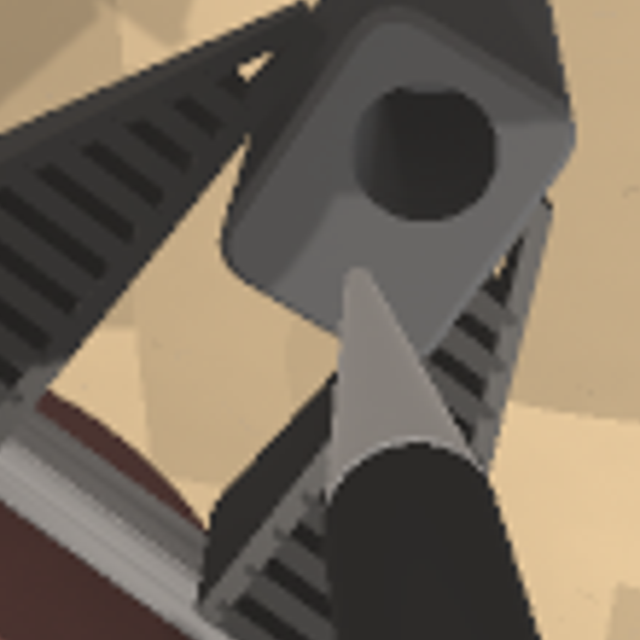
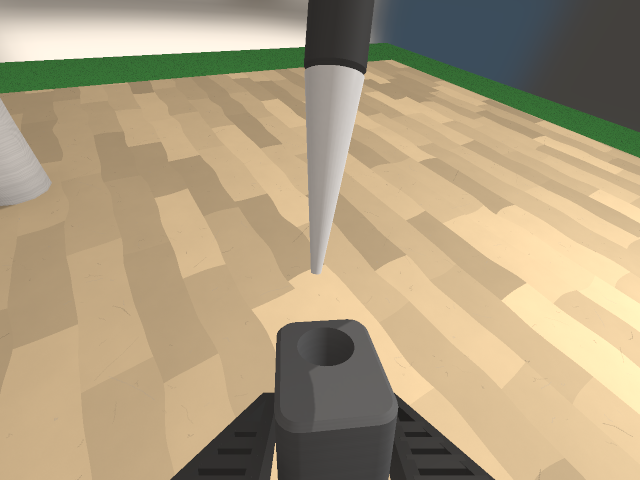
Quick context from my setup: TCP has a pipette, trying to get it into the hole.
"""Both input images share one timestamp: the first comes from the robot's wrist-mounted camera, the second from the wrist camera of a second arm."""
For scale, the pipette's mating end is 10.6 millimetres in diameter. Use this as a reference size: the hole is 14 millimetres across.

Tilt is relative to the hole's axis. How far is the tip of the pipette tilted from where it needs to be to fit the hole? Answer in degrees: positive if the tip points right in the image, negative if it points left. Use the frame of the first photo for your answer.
-8°

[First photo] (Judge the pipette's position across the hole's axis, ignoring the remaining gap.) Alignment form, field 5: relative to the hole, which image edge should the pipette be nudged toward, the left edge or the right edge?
Right edge

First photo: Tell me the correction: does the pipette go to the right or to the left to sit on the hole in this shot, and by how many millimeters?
To the right, 5.0 millimeters

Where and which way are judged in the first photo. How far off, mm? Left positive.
5.0 mm

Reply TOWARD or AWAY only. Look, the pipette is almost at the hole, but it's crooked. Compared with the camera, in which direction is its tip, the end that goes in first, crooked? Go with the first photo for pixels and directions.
AWAY

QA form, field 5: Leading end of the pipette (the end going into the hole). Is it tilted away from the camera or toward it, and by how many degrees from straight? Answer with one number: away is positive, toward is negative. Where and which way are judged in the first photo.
3°

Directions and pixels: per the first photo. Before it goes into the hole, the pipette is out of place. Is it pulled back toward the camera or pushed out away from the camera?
Pushed out
